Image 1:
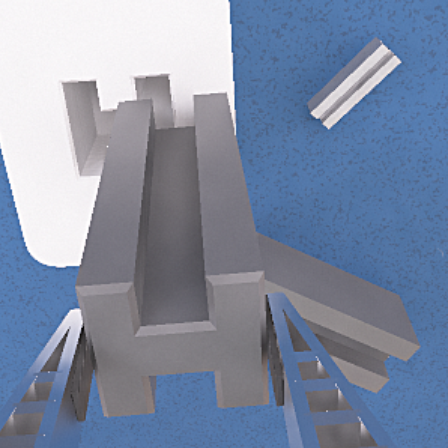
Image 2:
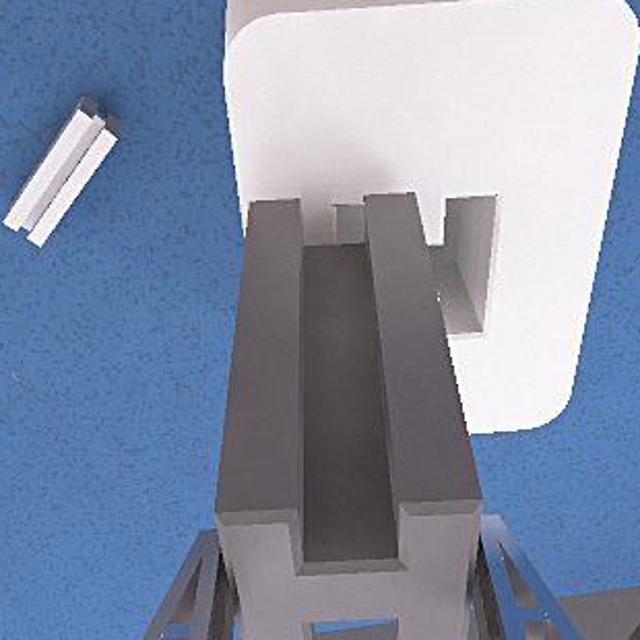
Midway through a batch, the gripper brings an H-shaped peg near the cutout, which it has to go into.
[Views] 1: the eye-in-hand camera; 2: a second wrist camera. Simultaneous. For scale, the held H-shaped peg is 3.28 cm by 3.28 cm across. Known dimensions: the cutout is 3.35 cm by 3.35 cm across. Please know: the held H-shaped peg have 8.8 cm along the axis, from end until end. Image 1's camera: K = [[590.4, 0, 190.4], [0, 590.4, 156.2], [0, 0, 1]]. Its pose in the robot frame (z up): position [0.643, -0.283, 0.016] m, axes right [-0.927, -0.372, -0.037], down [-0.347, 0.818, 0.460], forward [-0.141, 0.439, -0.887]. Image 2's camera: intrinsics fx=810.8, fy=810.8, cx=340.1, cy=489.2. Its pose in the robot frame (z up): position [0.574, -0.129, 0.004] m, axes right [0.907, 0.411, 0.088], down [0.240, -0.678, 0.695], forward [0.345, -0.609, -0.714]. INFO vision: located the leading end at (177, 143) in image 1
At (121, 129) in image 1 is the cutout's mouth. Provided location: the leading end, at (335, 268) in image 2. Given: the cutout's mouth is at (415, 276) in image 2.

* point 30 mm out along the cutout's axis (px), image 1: (106, 175)
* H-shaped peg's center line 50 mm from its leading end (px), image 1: (178, 234)
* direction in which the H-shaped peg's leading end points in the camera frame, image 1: [-0.02, -0.46, 0.89]
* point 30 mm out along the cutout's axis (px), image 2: (439, 354)
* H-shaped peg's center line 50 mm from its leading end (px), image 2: (343, 418)
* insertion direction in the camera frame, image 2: [-0.09, -0.69, 0.71]
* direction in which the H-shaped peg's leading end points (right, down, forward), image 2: [-0.03, -0.70, 0.72]
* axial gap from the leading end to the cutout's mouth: 2.7 mm
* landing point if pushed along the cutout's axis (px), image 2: (334, 262)
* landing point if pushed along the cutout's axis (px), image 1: (178, 140)
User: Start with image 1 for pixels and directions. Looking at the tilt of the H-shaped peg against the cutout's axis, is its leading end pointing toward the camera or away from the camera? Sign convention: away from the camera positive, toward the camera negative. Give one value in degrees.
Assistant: 1
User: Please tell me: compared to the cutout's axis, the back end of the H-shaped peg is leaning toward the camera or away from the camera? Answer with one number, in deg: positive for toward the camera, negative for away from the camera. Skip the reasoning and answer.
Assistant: 1
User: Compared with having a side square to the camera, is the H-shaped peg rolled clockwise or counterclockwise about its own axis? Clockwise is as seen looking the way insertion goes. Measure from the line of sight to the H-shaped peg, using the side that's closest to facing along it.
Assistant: counterclockwise
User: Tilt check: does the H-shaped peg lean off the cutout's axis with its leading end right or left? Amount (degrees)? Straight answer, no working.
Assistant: left, 3°
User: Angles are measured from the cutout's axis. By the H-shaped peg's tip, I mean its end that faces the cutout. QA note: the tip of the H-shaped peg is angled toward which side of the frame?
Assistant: Left
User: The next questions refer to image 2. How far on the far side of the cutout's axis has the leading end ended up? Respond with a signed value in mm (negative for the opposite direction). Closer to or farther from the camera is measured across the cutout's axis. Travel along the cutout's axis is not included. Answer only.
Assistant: -8.2
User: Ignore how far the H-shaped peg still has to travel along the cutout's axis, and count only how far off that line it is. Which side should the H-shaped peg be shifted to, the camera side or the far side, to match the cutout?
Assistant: The far side, 8.2 mm.
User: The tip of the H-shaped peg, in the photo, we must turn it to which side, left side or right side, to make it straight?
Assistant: left
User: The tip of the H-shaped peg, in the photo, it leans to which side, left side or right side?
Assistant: right
